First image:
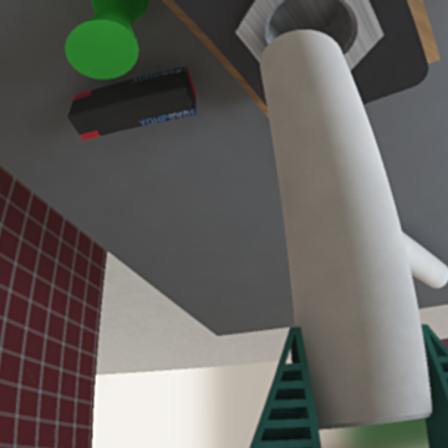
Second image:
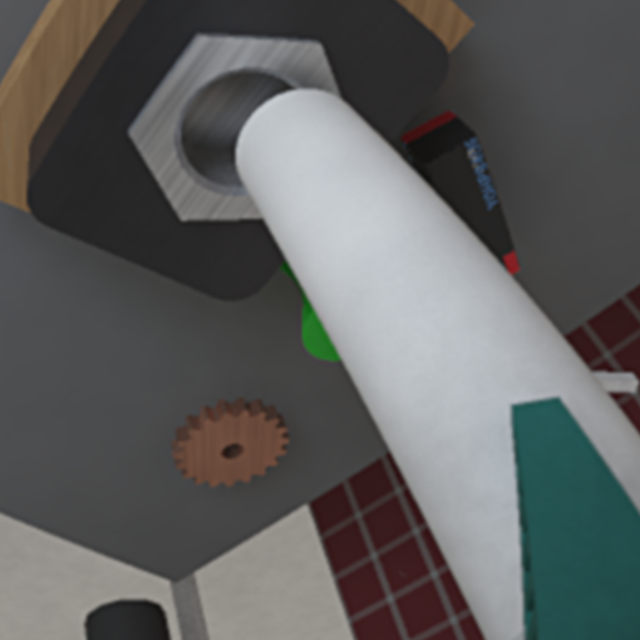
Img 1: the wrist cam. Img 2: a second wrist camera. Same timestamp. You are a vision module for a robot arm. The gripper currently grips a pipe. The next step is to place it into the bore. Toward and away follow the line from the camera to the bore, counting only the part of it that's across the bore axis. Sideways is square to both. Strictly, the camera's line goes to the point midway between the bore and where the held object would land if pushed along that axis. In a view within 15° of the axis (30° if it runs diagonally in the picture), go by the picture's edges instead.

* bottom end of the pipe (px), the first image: [301, 63]
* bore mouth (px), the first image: [312, 30]
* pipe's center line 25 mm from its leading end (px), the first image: [313, 105]
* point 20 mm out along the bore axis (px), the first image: [322, 57]
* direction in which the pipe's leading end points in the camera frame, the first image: [-0.02, -0.94, 0.33]
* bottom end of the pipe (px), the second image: [300, 149]
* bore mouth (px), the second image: [247, 134]
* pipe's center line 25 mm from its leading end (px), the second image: [336, 197]
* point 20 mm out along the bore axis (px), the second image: [266, 170]
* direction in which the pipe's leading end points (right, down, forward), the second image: [-0.28, -0.71, 0.65]
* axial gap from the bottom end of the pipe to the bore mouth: 9.6 mm
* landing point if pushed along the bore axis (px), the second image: [289, 133]
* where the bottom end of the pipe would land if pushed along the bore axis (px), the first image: [298, 50]

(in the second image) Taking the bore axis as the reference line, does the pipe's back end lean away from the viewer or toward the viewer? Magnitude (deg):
0°

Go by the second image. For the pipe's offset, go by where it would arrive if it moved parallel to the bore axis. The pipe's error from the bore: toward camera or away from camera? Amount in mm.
Away from camera, 6.1 mm.

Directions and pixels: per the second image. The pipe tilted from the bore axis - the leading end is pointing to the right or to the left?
left

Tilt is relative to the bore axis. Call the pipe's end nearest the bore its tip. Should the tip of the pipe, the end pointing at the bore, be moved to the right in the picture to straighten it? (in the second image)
Yes
